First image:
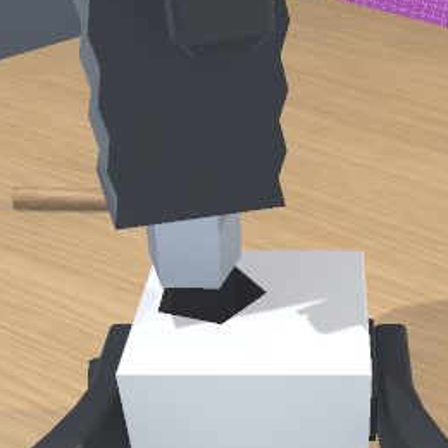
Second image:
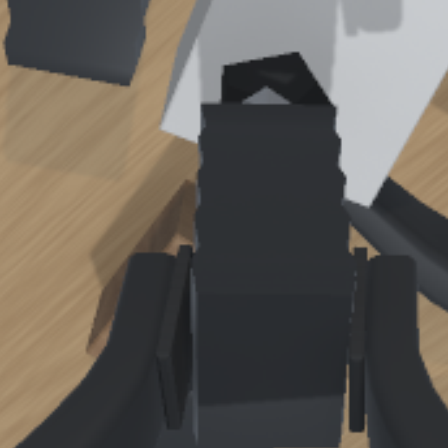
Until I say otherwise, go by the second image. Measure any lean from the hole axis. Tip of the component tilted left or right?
Left
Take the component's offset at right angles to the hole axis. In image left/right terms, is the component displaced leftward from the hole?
Yes
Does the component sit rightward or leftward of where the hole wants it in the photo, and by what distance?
Leftward, 0.8 mm
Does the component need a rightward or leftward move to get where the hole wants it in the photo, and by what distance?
Rightward, 0.8 mm
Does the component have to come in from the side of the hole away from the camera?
Yes
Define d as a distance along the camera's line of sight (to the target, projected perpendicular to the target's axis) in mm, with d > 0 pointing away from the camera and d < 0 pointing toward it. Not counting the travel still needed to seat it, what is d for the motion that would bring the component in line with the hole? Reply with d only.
-2.0
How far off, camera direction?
2.0 mm too far from the camera.
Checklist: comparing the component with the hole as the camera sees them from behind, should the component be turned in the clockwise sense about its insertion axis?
Yes
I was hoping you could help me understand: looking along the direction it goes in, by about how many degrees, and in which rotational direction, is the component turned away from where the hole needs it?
21° counterclockwise
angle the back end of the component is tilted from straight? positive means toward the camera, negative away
+2°
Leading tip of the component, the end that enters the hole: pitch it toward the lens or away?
Toward the lens
